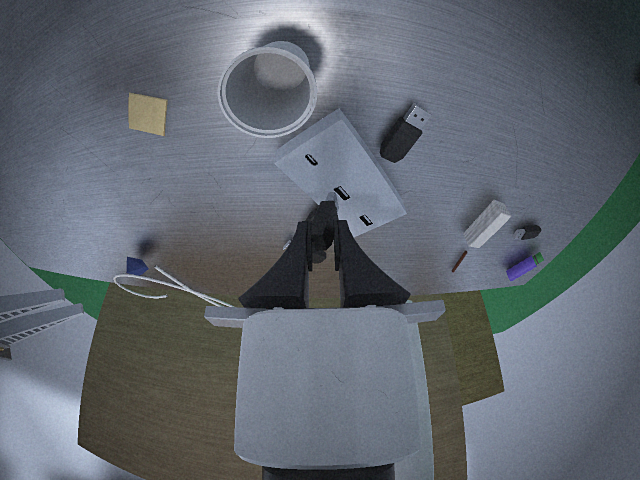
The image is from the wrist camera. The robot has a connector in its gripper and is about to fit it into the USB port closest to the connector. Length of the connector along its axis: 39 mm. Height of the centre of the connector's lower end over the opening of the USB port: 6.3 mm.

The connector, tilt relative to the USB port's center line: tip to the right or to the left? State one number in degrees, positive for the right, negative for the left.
13

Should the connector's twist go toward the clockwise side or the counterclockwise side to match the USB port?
counterclockwise

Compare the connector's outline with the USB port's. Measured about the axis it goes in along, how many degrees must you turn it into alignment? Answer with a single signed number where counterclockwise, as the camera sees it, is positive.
+21 degrees

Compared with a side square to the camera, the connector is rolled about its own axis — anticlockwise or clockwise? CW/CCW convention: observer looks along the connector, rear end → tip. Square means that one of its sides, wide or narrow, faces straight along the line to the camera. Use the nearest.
anticlockwise

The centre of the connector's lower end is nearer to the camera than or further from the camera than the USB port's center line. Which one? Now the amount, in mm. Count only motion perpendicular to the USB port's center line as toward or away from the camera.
nearer, 1 mm

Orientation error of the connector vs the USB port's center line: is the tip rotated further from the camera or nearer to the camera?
further

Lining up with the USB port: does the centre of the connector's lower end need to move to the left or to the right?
right

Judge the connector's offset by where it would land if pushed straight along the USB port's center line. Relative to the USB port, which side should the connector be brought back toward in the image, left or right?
Right

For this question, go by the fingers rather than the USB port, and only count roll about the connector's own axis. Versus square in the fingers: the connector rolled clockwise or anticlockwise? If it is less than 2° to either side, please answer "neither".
anticlockwise
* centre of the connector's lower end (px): x=333, y=200
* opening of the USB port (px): x=342, y=193
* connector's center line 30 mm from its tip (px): x=323, y=230
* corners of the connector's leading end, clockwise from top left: x=328, y=192, x=335, y=191, x=339, y=207, x=332, y=208
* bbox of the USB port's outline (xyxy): [333, 185, 350, 201]
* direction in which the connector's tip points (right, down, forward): [0.23, -0.65, 0.72]
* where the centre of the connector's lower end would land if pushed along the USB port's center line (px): x=333, y=193
